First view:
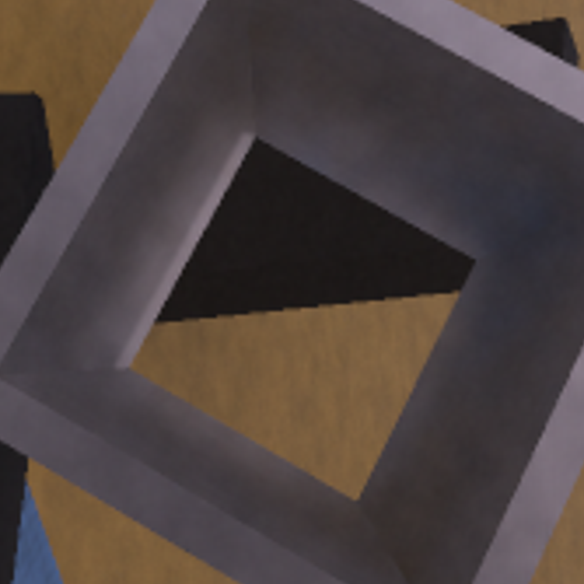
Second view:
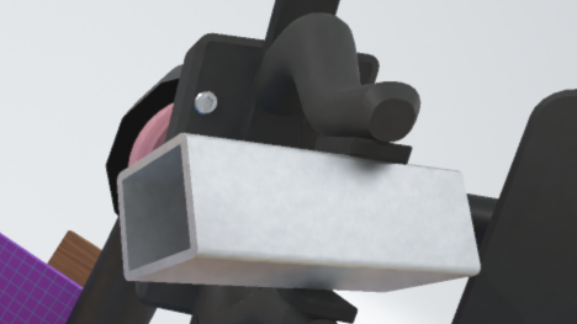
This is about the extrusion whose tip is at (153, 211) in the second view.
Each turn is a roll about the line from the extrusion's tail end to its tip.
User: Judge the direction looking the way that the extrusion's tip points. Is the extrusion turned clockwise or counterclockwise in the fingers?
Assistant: Clockwise
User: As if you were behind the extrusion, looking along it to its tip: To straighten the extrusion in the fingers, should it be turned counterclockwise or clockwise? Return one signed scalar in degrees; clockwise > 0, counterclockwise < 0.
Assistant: -29
